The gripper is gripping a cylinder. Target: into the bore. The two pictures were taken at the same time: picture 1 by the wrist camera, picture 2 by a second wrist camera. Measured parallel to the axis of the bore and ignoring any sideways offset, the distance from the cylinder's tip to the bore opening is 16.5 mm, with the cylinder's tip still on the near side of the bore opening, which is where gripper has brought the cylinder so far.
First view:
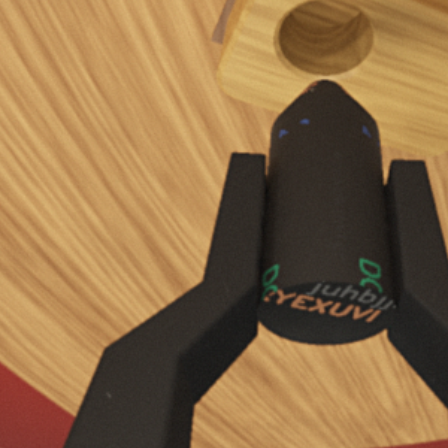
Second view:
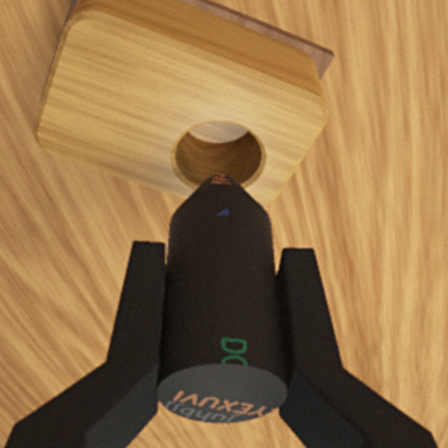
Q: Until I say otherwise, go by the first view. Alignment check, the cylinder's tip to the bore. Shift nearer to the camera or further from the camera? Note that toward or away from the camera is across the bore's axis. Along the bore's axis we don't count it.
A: Nearer
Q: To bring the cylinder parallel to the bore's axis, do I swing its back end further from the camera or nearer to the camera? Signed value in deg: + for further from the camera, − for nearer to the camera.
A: 0.0
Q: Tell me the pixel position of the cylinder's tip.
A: (324, 94)
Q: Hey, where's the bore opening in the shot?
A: (325, 42)
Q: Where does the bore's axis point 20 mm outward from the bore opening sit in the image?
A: (326, 92)
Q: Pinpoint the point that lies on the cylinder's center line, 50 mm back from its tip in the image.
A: (326, 270)
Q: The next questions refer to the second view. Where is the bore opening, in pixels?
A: (218, 159)
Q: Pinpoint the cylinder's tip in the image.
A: (220, 188)
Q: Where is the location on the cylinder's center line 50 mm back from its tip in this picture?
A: (221, 353)
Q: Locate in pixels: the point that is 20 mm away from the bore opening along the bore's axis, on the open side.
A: (218, 207)
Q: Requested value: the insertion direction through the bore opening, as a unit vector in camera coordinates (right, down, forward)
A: [-0.01, -0.57, 0.82]
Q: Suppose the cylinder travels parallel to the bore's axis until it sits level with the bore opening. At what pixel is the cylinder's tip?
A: (219, 149)
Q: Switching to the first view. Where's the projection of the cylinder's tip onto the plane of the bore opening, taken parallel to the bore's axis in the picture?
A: (324, 53)
